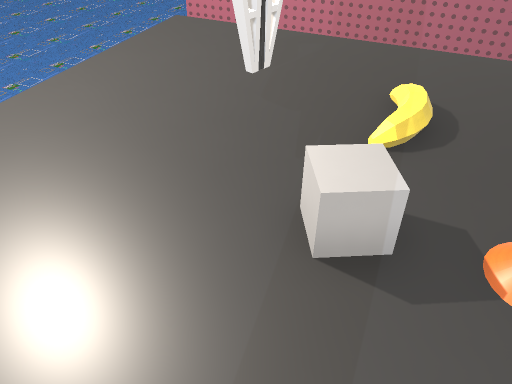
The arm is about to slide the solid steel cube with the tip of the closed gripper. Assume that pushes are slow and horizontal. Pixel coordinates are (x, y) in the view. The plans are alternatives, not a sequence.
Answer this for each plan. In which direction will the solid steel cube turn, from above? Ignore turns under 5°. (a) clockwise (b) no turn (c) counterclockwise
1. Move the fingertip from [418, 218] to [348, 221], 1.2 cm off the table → a
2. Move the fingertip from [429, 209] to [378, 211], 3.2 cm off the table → a
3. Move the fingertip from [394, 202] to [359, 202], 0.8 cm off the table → c
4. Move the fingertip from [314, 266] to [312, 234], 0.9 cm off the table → a
